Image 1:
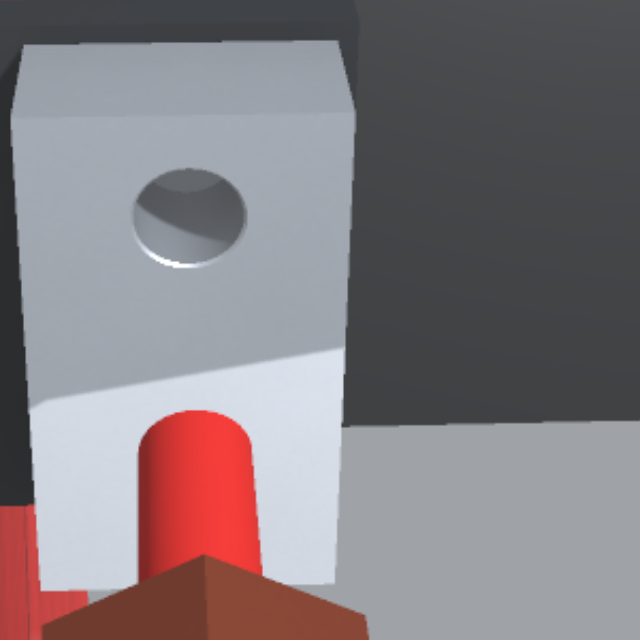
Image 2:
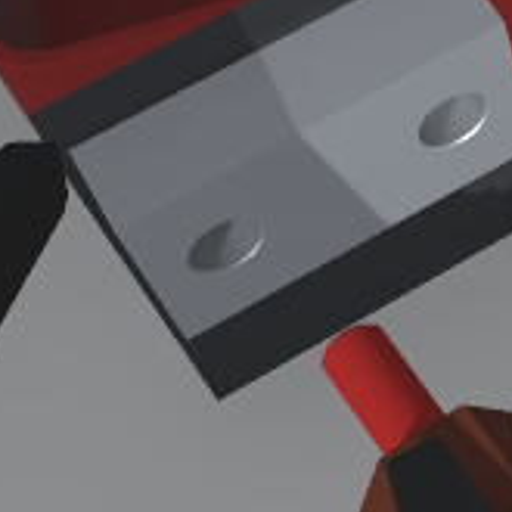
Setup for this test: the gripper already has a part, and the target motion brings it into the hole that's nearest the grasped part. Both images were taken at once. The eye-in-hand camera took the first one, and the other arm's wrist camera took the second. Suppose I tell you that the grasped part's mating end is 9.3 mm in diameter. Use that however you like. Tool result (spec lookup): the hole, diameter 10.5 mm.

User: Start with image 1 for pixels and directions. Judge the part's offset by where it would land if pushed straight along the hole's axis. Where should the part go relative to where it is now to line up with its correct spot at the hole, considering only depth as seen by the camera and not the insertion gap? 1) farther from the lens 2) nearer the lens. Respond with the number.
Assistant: 2
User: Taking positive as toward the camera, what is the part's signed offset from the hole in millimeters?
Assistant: -7.1 mm
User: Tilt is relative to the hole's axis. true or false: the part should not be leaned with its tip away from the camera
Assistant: false
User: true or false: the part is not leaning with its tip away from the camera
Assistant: true
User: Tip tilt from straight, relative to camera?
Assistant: 3° toward the camera.
